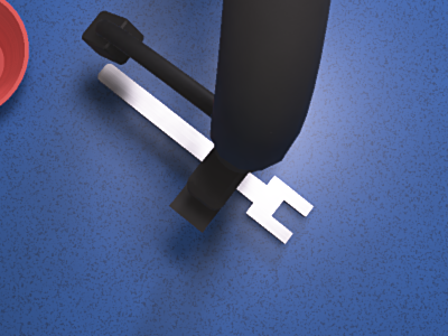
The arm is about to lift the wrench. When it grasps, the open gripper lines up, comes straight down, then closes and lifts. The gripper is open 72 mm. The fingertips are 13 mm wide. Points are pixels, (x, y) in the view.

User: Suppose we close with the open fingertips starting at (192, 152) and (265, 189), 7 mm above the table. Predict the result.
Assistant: A finger hits the wrench on the way in.
